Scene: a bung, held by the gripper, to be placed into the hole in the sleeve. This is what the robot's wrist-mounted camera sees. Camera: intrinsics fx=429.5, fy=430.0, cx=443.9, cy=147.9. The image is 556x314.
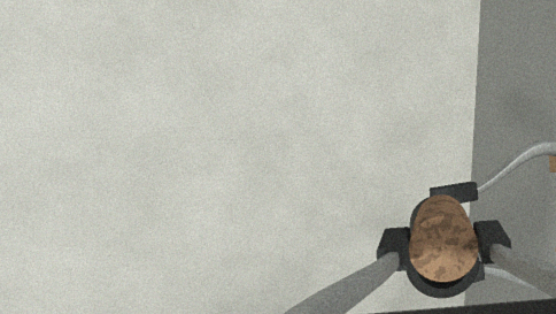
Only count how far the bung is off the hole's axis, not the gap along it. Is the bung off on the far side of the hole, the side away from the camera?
No
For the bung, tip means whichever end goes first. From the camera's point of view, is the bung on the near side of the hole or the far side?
The near side.
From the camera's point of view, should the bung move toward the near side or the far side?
Toward the far side.
